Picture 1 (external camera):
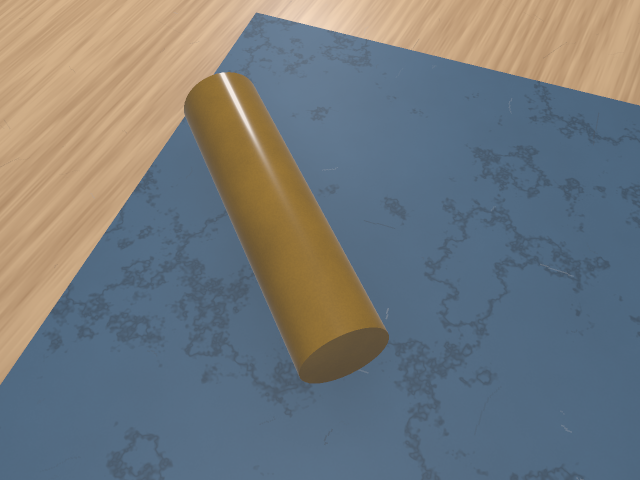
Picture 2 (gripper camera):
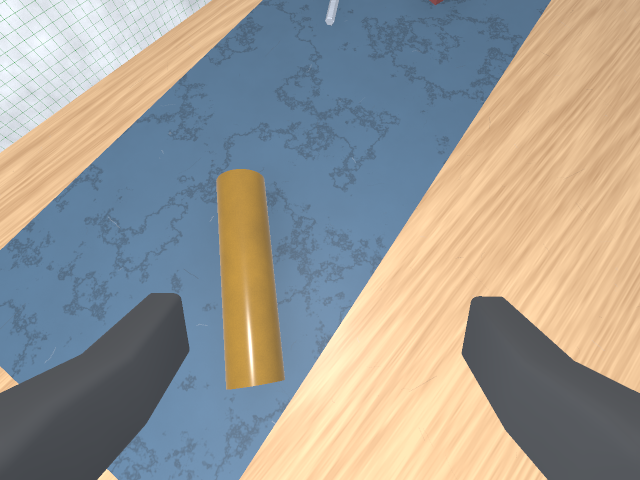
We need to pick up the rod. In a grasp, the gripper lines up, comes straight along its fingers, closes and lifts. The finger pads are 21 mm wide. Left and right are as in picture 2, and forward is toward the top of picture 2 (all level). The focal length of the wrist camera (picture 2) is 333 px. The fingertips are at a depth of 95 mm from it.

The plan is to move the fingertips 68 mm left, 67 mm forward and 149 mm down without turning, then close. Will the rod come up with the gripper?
Yes.

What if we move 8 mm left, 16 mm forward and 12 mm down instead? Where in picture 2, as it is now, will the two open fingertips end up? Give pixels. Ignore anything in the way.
(180, 280) and (419, 282)

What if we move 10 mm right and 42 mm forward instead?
(233, 192) and (477, 193)

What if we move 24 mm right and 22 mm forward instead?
(271, 251) and (533, 253)

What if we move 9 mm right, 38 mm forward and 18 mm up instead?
(211, 176) and (504, 177)

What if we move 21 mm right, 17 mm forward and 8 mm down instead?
(265, 274) and (513, 276)

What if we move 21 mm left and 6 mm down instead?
(126, 326) and (388, 329)

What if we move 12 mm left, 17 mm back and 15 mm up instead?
(100, 395) and (452, 401)
